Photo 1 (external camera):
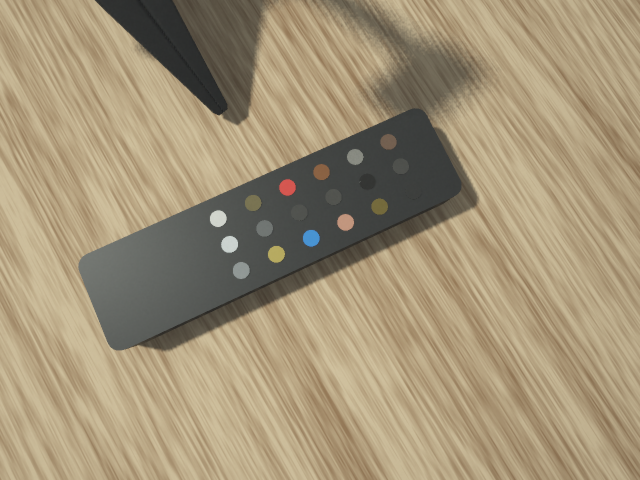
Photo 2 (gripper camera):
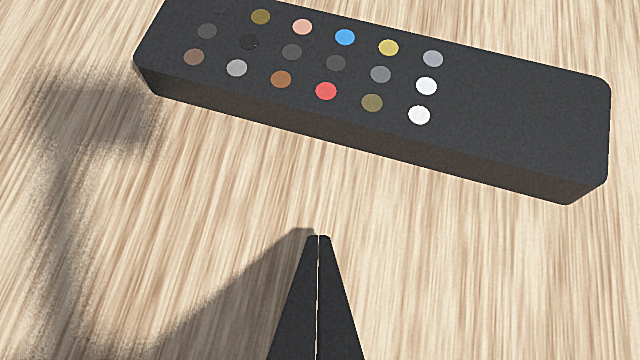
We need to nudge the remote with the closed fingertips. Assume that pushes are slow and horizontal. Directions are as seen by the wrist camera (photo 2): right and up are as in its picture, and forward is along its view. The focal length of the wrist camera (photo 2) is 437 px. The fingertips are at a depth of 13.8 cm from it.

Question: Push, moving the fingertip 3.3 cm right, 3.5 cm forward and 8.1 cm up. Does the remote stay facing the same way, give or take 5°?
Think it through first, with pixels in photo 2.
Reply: The push goes from [318, 242] to [401, 25].
In photo 2, it goes mostly up.
The center of mass is at [366, 86].
The push's line passes right of the center of mass.
Pushing up, right of the center of mass, turns it counterclockwise.
Answer: No.
